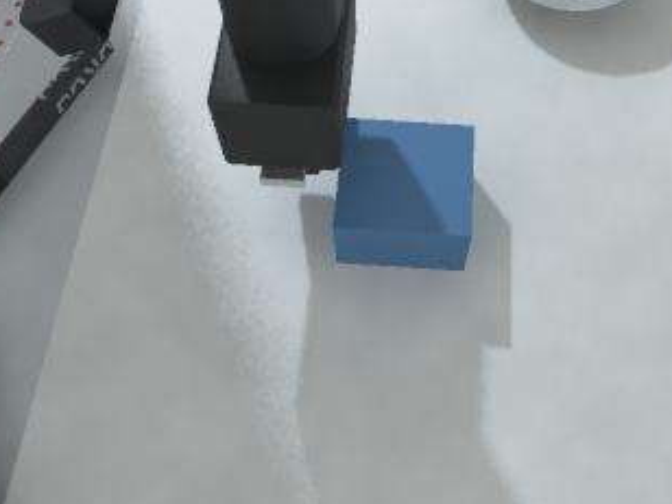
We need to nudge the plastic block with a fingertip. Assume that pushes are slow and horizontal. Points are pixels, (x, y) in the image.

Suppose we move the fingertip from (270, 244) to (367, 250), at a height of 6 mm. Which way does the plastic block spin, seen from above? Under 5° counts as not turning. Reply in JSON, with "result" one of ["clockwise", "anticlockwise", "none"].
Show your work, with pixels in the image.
In the image, it goes mostly right.
The center of mass is at (404, 195). Projected to the push's height, it's at (404, 208).
The push's line passes below the center of mass.
Pushing right, below the center of mass, turns it counterclockwise.
Answer: {"result": "anticlockwise"}
